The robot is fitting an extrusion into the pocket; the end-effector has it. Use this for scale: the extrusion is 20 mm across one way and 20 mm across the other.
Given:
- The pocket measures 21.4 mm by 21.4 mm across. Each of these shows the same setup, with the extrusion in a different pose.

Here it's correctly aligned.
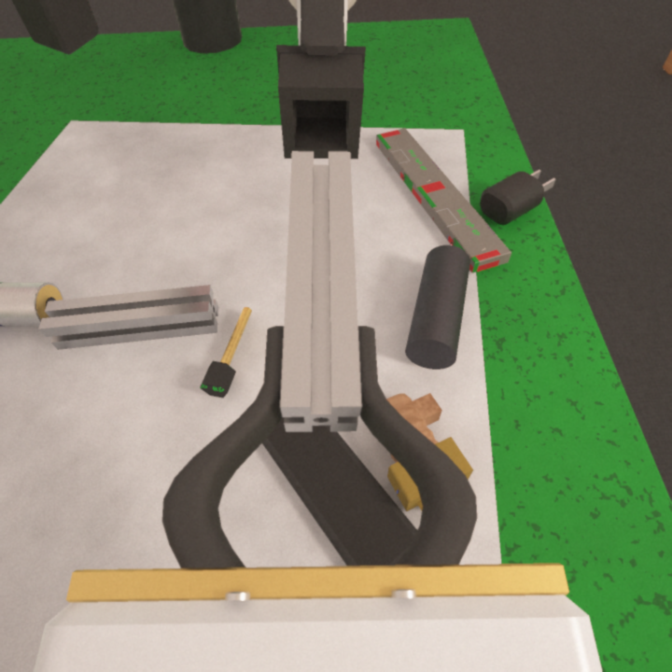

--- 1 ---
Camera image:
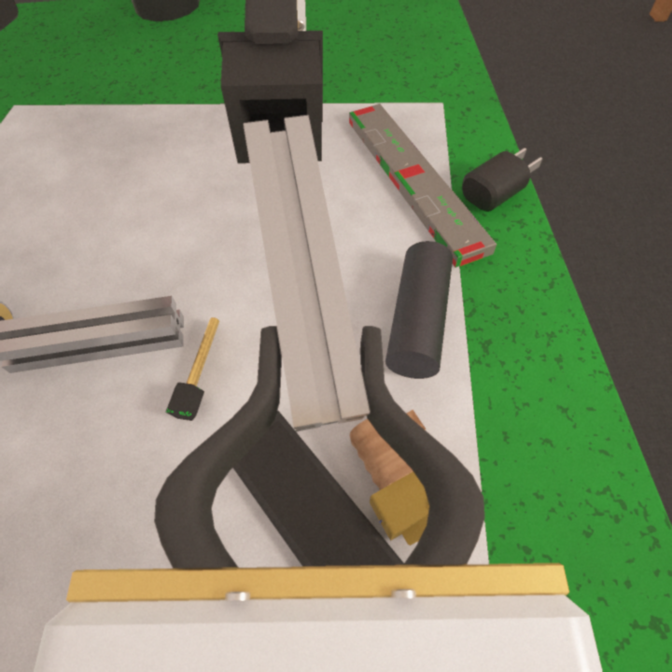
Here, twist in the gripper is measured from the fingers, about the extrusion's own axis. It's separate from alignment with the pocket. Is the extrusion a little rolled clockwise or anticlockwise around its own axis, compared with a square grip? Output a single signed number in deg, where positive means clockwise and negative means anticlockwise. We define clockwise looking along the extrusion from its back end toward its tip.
1

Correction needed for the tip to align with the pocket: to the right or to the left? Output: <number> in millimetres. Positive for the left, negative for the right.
0.7

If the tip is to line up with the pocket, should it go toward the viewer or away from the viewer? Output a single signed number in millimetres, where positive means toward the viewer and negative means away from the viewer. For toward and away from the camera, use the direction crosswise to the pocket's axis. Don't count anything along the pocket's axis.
-2.0

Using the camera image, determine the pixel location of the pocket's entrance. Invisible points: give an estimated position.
(276, 127)

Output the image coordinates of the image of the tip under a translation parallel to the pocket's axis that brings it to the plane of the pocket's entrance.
(278, 122)

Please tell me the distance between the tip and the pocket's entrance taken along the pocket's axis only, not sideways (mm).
8.8

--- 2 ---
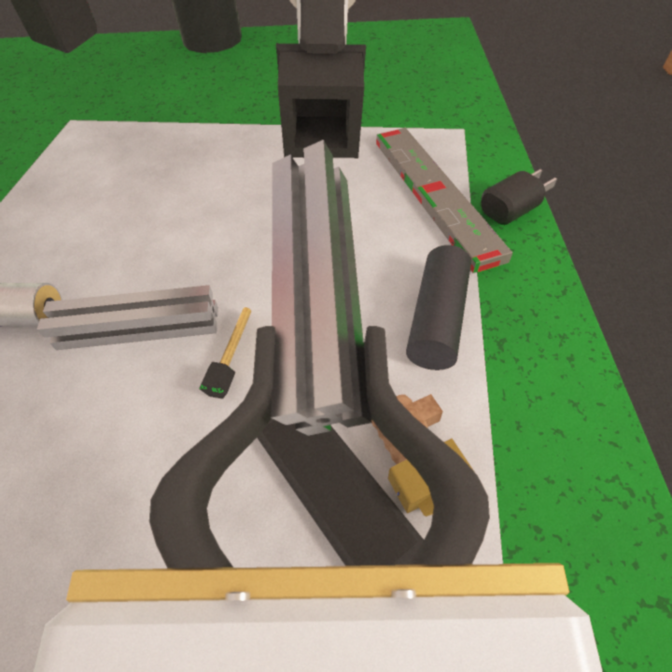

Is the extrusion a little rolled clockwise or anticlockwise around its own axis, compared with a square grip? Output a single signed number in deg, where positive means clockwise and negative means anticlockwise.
-27

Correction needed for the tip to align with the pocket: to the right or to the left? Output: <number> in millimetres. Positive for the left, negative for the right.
-3.7

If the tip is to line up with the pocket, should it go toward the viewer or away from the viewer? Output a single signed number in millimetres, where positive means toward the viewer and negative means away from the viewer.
-0.1

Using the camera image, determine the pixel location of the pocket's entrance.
(321, 124)

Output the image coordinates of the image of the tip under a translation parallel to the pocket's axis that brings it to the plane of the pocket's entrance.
(311, 124)

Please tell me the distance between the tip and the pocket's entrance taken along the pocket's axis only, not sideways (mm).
26.3

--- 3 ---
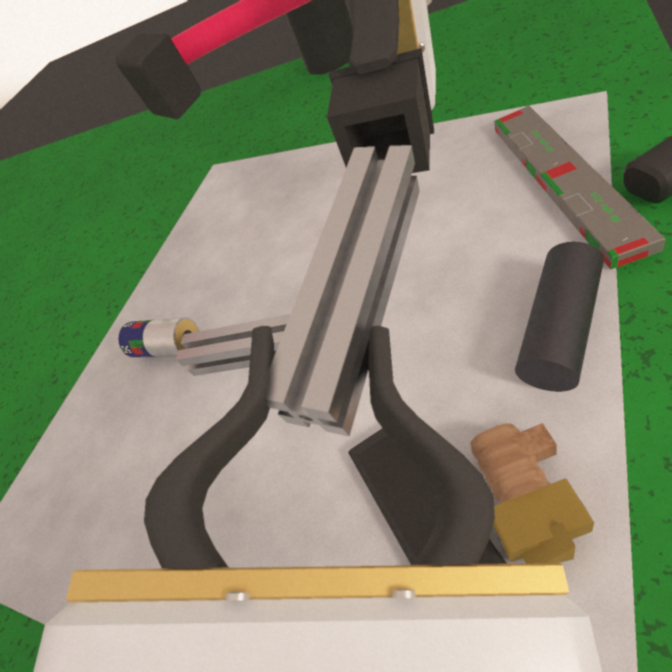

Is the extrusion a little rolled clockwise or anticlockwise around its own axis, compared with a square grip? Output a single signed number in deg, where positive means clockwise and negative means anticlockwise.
-19

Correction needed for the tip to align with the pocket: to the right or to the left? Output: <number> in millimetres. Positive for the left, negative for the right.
3.4

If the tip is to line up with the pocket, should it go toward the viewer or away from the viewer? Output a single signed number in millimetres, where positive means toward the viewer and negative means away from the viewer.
-0.9

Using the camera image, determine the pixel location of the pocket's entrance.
(380, 145)

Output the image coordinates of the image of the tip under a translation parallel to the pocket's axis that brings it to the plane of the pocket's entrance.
(389, 143)

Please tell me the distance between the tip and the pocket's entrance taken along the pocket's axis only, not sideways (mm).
13.4
